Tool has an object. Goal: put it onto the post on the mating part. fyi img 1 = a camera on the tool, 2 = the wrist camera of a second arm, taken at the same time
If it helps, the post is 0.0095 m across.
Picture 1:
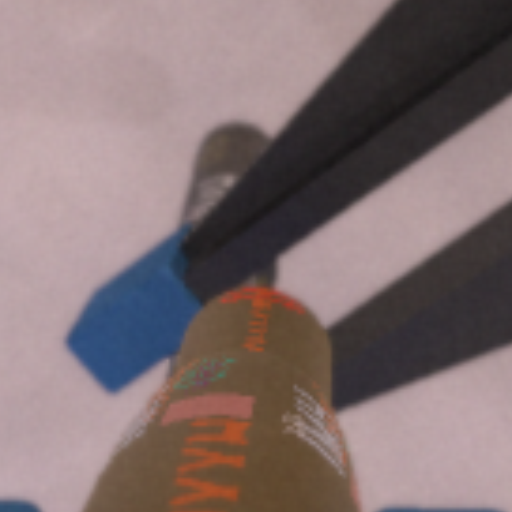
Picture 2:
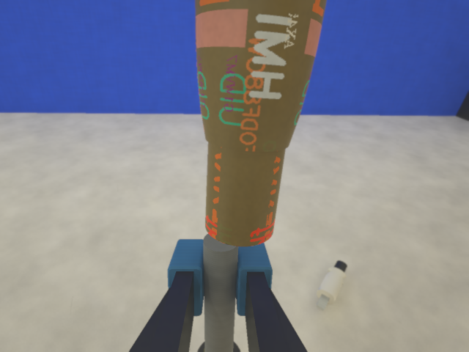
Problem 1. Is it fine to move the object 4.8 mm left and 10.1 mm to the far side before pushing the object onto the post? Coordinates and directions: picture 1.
No. Tilt the object's tail end 3° right, pivoting on its leading end. Then make that move, and guide it straight on.
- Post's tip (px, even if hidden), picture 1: [205, 403]
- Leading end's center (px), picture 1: [256, 357]
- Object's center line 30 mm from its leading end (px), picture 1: [231, 497]
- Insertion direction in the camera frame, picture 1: [0.02, -0.23, 0.97]
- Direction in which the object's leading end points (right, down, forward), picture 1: [0.06, -0.22, 0.97]
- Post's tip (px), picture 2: [221, 240]
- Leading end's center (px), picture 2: [239, 227]
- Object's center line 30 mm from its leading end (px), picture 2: [252, 77]
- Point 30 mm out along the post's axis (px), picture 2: [223, 128]
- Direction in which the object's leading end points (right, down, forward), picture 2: [-0.07, 0.93, 0.37]
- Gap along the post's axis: 11.2 mm
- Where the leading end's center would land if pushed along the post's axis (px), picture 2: [237, 267]
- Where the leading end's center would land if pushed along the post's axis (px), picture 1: [258, 319]

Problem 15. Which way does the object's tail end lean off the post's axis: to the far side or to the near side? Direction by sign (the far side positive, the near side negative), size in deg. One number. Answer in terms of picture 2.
+2

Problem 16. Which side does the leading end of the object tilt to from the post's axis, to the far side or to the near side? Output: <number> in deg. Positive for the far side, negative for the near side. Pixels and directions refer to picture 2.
-2
